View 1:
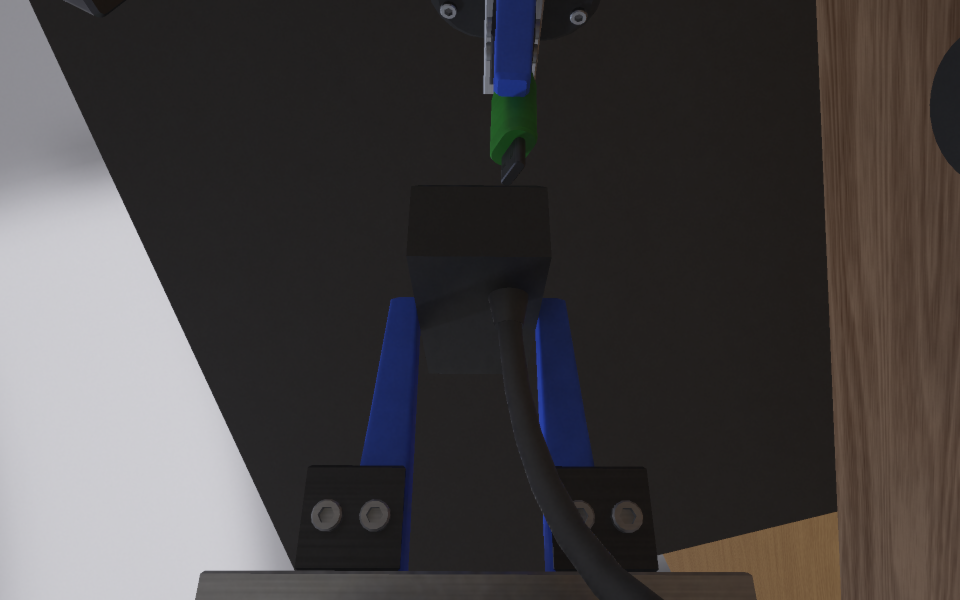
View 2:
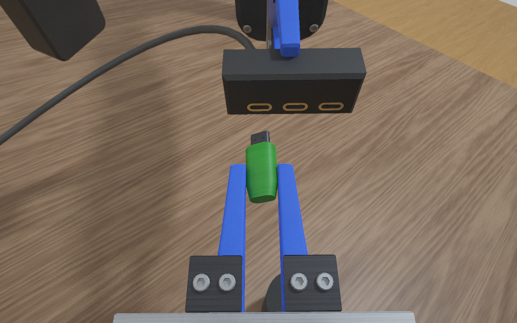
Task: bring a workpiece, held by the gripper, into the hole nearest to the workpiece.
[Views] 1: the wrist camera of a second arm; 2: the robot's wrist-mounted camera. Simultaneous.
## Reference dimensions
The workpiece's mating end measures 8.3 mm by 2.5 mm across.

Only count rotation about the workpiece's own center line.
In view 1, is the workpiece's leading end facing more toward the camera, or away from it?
Toward
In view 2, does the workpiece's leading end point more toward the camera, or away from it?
Away
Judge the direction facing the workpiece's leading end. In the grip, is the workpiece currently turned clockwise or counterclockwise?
Clockwise
